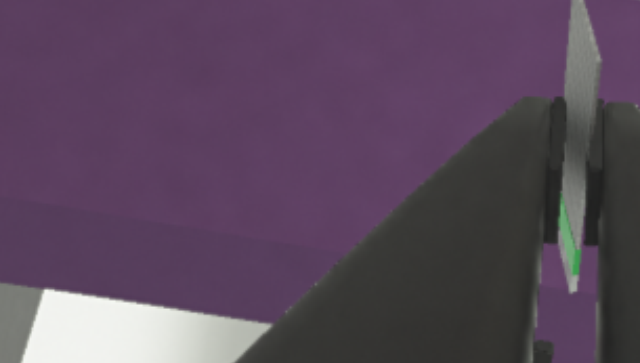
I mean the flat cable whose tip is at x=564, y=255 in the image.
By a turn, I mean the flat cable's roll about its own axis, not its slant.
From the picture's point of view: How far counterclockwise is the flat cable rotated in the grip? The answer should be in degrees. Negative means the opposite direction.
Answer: 15
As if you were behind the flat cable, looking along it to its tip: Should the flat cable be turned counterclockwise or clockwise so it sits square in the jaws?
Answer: Clockwise
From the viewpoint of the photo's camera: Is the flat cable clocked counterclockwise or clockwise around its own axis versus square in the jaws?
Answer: Counterclockwise
